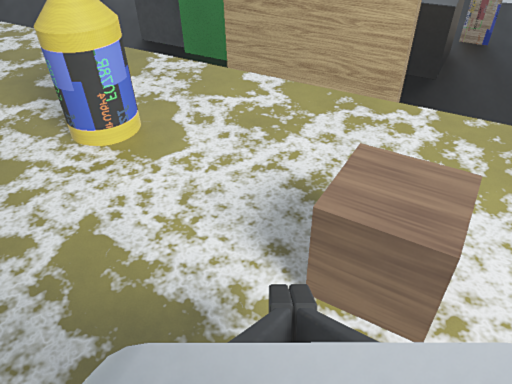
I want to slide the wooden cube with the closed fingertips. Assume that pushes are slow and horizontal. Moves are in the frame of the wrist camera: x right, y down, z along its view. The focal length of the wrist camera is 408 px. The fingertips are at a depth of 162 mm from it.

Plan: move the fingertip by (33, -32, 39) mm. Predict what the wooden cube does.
It slides, and turns clockwise by about 15° (seen from above).
